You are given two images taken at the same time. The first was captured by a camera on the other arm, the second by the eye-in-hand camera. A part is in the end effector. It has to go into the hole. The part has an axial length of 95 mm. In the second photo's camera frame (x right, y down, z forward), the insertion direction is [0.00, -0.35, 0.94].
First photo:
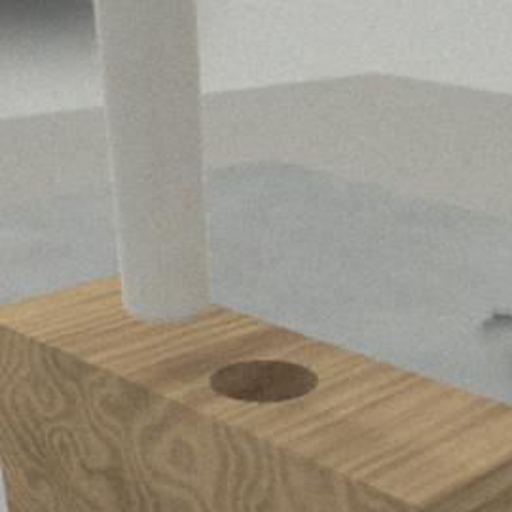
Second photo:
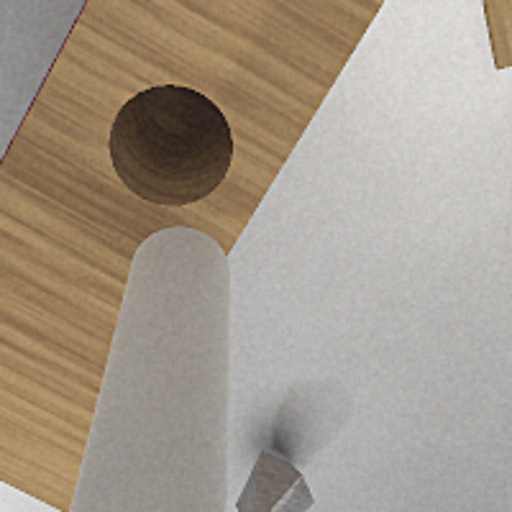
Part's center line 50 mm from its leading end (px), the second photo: (156, 455)
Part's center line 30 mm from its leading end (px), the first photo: (152, 88)
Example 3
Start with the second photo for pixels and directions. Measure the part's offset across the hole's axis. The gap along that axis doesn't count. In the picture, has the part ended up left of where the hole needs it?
No
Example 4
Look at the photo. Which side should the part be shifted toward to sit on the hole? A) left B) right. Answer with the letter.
A
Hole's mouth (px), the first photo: (264, 380)
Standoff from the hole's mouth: 10.5 mm
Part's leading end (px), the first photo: (167, 308)
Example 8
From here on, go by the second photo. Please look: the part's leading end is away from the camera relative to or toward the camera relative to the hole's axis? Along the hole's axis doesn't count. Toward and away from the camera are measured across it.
Away
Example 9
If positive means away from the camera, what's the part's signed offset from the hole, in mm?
+13.3 mm
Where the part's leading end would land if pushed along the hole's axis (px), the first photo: (172, 375)
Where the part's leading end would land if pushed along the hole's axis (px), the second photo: (185, 246)
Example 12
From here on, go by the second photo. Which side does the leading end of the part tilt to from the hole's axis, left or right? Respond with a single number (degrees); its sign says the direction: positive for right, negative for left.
-1
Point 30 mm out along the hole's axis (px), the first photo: (261, 174)
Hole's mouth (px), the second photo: (171, 146)
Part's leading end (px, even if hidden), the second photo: (180, 271)
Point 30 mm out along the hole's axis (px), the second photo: (151, 210)
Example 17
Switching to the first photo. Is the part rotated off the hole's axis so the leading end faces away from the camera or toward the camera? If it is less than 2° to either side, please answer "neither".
neither
